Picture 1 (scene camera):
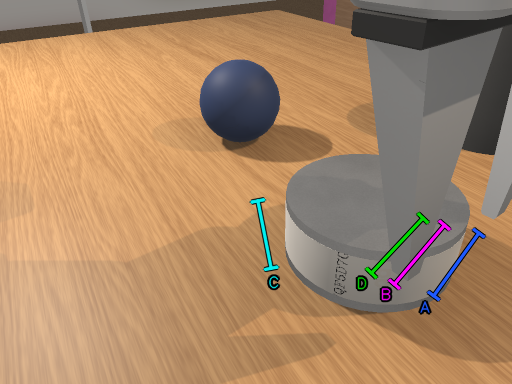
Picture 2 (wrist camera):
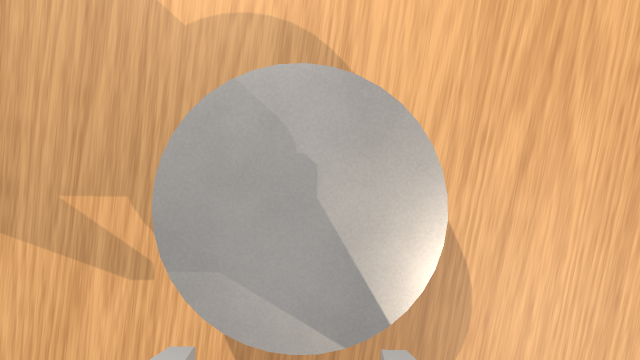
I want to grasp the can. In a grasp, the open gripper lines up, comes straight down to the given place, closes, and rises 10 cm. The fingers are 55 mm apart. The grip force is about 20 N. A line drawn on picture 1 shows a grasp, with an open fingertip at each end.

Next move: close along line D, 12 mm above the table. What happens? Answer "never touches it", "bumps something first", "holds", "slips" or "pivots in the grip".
bumps something first
